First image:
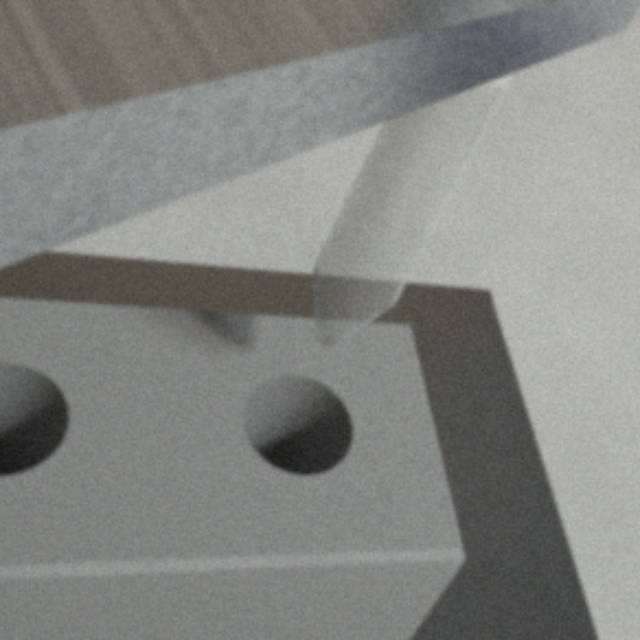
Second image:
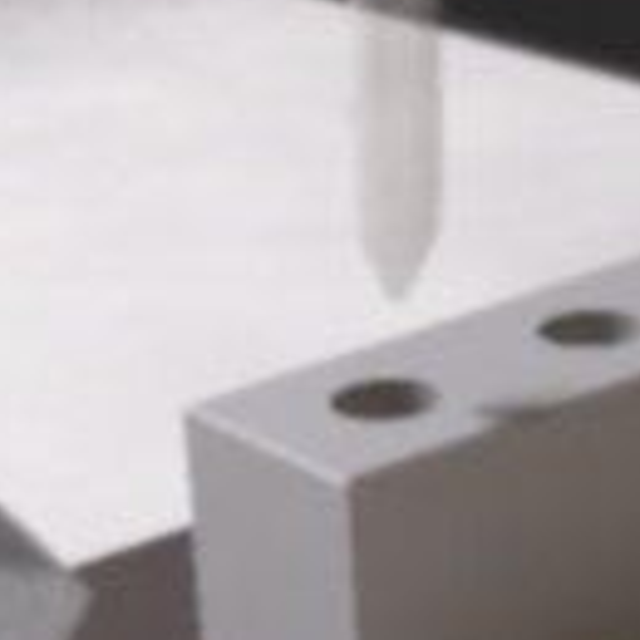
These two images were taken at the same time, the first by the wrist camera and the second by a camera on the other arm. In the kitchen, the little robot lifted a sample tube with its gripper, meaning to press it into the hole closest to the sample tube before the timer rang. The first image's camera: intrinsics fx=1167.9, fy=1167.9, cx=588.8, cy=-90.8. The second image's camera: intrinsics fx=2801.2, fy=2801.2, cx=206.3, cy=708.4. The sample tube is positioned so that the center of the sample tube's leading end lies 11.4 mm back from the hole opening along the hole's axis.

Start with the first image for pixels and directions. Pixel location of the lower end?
(327, 339)
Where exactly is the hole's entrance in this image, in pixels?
(299, 423)
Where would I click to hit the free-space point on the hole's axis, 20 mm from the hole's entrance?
(372, 292)
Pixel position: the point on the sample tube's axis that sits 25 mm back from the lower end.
(425, 144)
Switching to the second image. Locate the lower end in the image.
(397, 297)
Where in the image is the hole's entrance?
(385, 399)
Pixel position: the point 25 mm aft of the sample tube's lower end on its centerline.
(396, 66)
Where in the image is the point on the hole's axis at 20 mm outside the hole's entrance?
(375, 218)
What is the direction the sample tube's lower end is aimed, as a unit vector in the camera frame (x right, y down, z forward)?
[0.04, 0.84, 0.55]
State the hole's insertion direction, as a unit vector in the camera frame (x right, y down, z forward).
[0.08, 0.88, 0.47]
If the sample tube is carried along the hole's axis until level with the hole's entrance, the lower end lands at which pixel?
(402, 399)
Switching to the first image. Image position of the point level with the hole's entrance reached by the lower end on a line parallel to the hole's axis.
(286, 411)
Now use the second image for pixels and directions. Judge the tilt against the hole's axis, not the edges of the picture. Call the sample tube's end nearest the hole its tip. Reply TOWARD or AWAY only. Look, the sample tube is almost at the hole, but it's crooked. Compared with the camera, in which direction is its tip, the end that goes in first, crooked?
AWAY
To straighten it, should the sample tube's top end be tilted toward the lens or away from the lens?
Away from the lens, 5.1 degrees.
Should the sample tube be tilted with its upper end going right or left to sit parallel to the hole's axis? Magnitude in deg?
left, 2.3°
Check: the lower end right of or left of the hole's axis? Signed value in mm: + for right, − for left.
1.8
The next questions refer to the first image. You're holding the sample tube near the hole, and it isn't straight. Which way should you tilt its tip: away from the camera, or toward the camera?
away
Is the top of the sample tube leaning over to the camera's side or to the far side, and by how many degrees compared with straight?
To the far side, 5.3 degrees.
